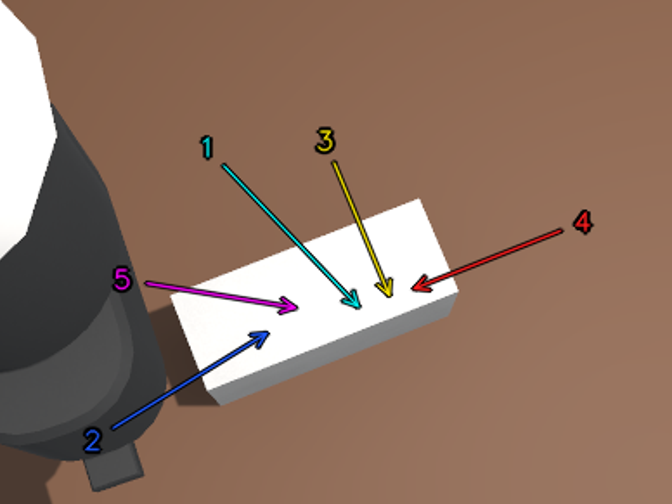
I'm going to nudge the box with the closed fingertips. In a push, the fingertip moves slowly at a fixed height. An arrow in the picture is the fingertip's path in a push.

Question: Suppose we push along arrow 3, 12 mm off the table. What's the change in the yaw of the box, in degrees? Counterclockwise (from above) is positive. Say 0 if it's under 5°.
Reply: -32
